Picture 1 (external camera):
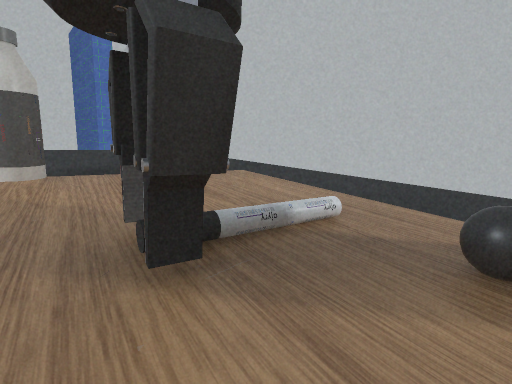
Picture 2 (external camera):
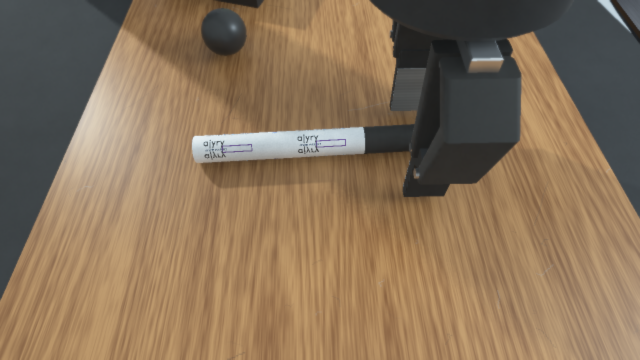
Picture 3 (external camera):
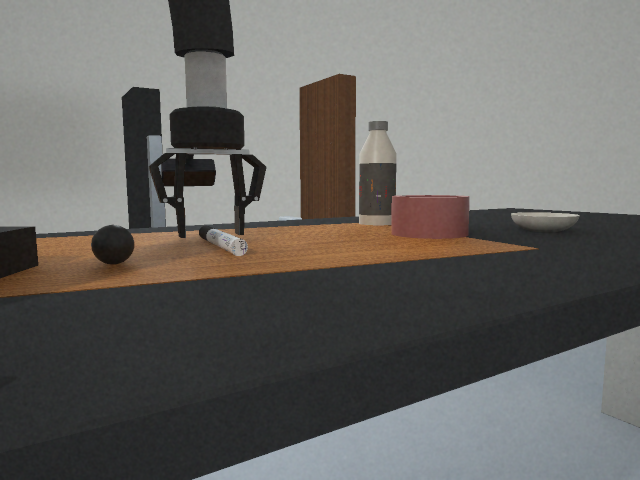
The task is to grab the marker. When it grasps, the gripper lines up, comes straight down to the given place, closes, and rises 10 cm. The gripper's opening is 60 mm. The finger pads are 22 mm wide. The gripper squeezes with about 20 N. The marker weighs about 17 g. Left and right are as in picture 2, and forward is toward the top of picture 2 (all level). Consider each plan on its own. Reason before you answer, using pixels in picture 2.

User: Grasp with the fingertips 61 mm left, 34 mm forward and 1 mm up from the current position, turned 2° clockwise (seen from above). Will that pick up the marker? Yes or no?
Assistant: Open fingertips: [312, 141] and [315, 76]
Their height above the table: 6 mm
Way in: a finger hits the marker at [331, 133].
Answer: No

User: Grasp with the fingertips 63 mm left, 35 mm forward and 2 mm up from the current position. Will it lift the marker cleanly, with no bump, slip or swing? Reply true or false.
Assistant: Open fingertips: [311, 74] and [310, 140]
Their height above the table: 7 mm
Way in: a finger hits the marker at [328, 133].
Answer: false
